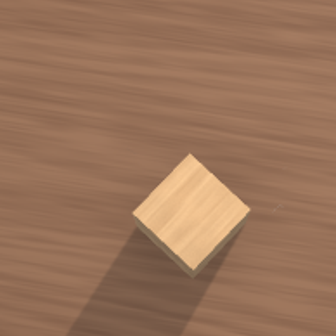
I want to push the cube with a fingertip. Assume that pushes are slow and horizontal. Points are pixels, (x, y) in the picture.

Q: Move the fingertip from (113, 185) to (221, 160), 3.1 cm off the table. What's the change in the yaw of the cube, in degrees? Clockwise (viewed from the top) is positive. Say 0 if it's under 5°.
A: 25
